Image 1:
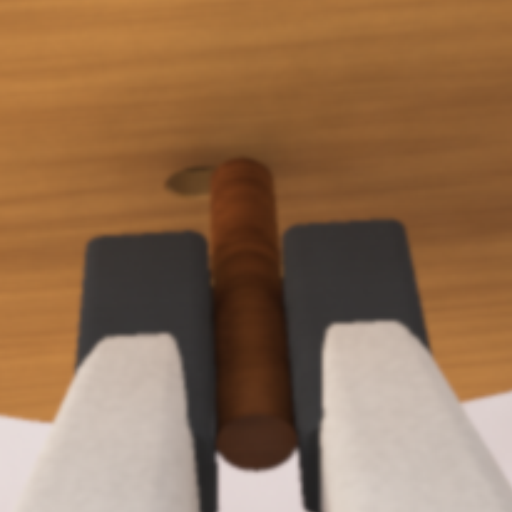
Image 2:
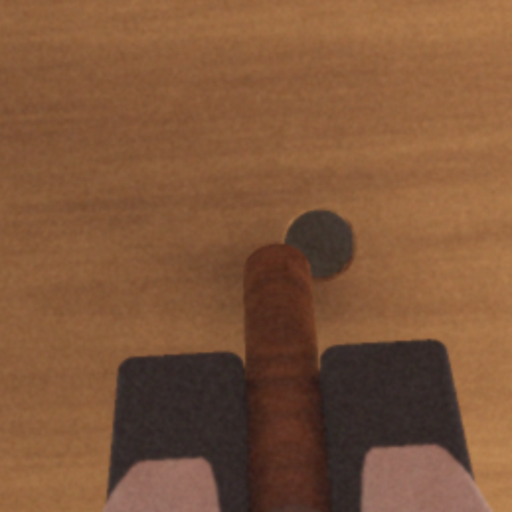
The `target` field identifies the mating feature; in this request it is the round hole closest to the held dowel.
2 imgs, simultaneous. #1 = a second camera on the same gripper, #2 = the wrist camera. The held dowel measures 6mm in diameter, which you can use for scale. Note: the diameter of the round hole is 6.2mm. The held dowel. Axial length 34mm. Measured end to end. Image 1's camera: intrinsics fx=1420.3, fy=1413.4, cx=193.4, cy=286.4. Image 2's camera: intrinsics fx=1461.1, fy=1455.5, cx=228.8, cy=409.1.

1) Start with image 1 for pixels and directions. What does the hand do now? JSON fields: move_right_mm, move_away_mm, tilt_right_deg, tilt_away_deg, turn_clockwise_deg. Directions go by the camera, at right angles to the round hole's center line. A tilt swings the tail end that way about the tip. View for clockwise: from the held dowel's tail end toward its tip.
{"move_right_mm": -3.9, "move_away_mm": 2.1, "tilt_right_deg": 1, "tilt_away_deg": 28, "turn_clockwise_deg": 0}
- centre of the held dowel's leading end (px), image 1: [241, 184]
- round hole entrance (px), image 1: [200, 183]
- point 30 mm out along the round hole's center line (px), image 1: [223, 493]
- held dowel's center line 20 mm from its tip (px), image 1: [249, 323]
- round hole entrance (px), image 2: [319, 244]
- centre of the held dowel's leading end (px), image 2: [276, 272]
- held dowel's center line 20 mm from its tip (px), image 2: [285, 413]
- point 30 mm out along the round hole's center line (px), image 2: [321, 274]
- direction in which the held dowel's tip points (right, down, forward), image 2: [-0.01, -0.62, 0.78]
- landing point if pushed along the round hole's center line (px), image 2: [277, 270]
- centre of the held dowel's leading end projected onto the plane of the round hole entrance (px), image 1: [240, 169]
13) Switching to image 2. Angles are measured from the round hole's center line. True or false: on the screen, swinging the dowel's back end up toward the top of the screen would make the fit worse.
False
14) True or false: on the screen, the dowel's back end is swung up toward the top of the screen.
False
